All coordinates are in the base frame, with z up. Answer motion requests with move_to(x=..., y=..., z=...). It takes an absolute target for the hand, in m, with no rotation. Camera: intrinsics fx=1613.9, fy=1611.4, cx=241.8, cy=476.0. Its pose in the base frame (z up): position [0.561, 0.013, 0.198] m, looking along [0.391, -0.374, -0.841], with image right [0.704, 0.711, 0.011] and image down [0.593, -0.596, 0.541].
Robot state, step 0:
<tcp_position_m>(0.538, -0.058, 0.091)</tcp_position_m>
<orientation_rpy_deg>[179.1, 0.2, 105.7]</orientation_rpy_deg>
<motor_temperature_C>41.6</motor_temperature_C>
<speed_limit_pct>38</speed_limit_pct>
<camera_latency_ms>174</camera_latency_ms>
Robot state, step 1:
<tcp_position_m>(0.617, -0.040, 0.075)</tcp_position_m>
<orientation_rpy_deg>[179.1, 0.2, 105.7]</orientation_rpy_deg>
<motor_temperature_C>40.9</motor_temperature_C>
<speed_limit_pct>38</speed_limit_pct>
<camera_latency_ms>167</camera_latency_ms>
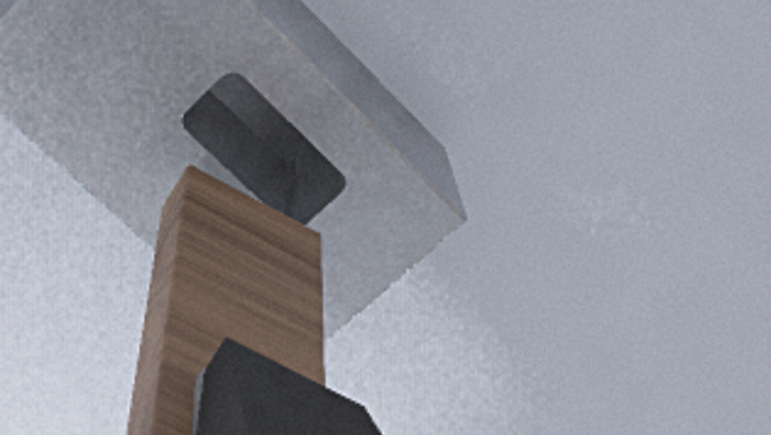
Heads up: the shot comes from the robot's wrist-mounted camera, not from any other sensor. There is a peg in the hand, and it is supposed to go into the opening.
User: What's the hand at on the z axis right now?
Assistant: 0.075
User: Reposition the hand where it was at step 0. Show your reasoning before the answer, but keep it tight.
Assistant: Now at (0.617, -0.040, 0.075)
Move by (-0.079, -0.018, 0.016)
x: 0.617 - 0.079 = 0.538
y: -0.040 - 0.018 = -0.058
z: 0.075 + 0.016 = 0.091
=> move_to(x=0.538, y=-0.058, z=0.091)
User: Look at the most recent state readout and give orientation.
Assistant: [179.1, 0.2, 105.7]
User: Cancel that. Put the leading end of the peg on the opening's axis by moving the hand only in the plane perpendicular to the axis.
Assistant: move_to(x=0.615, y=-0.035, z=0.075)
